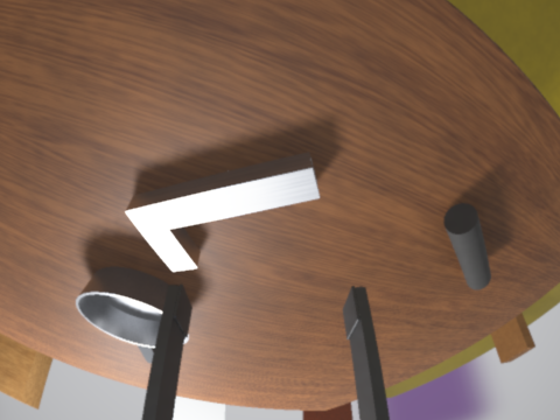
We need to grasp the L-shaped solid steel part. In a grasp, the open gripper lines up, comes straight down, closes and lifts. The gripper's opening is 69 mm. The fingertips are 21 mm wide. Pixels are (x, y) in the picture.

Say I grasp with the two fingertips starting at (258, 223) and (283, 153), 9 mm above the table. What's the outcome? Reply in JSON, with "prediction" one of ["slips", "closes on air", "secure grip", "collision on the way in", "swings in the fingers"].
{"prediction": "swings in the fingers"}
